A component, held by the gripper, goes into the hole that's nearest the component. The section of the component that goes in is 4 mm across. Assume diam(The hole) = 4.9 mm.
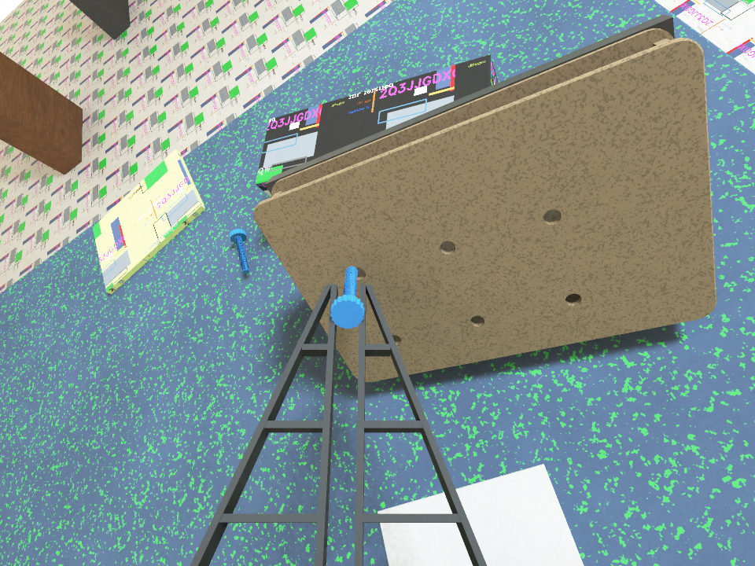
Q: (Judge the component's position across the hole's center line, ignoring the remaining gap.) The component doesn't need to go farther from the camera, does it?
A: Yes, it does.
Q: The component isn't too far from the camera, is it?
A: No, it isn't.
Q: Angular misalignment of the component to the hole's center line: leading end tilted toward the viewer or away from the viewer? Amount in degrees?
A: 11° away
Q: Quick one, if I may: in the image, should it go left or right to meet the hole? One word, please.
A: right
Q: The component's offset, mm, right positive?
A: -2 mm
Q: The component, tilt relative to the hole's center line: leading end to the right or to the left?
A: Left
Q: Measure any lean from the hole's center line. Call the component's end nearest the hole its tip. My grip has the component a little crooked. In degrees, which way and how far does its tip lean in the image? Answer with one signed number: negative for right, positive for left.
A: 6°
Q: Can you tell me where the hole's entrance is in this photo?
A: [358, 273]
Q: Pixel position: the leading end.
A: [351, 271]
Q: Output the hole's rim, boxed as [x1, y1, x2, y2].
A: [351, 267, 365, 279]
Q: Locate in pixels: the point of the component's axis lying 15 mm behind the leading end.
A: [349, 292]
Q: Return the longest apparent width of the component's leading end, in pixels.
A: 11
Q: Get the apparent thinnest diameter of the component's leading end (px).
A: 10
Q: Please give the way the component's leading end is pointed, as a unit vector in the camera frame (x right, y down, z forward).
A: [0.00, -0.46, 0.89]
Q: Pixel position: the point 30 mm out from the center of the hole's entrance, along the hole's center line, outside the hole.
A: [339, 331]
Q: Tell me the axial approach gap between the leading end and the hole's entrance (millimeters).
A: 2
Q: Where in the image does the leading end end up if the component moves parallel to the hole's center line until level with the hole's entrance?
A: [352, 268]
